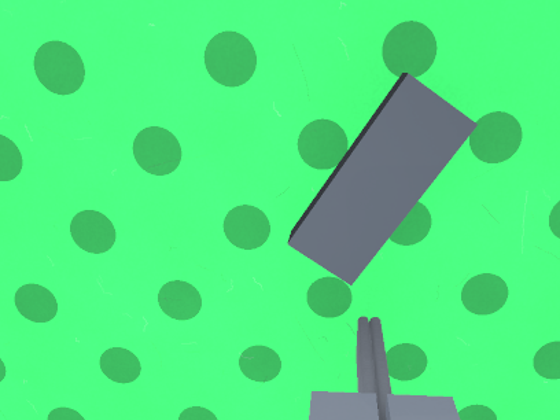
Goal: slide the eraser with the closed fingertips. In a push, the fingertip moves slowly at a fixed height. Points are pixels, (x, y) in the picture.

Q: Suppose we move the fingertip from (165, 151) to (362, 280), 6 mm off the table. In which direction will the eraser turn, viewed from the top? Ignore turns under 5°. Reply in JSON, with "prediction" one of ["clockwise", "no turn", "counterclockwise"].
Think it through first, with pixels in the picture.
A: In the picture, it goes mostly right.
The center of mass is at (376, 182).
The push's line passes below the center of mass.
Pushing right, below the center of mass, turns it counterclockwise.
Answer: {"prediction": "counterclockwise"}
